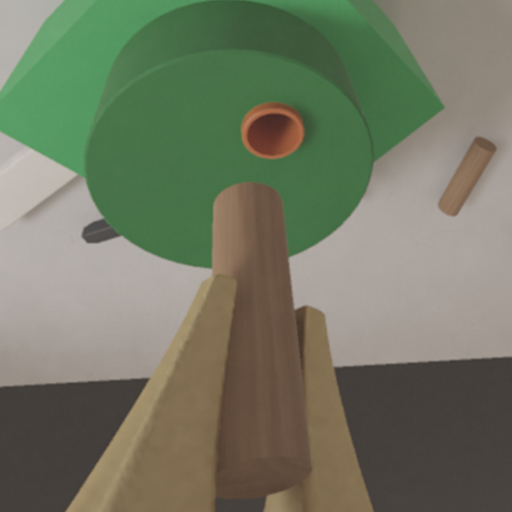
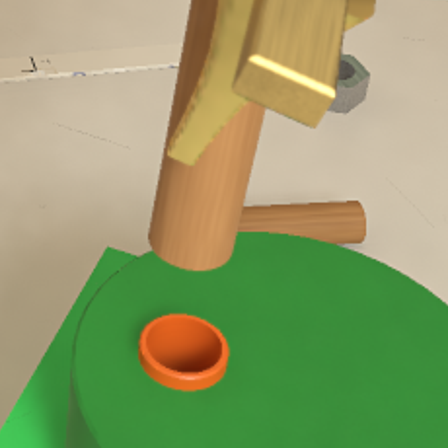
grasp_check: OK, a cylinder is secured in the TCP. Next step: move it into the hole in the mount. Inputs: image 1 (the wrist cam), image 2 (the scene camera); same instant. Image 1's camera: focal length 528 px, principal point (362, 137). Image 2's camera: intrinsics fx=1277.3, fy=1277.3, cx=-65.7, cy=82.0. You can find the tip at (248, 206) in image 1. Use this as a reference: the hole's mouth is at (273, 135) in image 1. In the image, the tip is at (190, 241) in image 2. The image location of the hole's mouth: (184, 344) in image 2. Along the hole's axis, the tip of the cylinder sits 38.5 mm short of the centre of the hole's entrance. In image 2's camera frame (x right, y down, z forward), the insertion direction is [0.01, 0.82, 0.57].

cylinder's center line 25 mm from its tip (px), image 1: (252, 299)
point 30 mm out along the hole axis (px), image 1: (282, 203)
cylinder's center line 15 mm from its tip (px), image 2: (203, 178)
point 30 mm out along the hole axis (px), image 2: (199, 237)
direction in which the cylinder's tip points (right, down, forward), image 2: [-0.04, 0.82, 0.56]
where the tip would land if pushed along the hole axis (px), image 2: (170, 383)
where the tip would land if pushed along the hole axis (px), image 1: (243, 115)
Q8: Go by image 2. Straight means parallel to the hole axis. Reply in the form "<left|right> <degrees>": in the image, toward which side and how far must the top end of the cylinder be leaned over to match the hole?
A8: left 3
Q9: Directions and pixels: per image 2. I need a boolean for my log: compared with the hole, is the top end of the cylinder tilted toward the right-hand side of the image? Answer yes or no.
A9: yes
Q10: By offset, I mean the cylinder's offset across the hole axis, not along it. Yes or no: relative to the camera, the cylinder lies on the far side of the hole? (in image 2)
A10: No
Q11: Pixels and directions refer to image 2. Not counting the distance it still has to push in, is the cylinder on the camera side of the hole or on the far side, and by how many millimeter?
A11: On the camera side, 11 mm.
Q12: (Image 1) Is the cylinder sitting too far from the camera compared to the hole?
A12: No
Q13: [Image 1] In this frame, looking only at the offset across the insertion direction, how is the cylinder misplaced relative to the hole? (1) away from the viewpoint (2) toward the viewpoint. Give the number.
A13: 2
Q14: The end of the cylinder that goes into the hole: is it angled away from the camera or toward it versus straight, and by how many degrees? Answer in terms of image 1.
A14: Toward the camera, 3°
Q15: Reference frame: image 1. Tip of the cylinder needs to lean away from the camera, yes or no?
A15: Yes
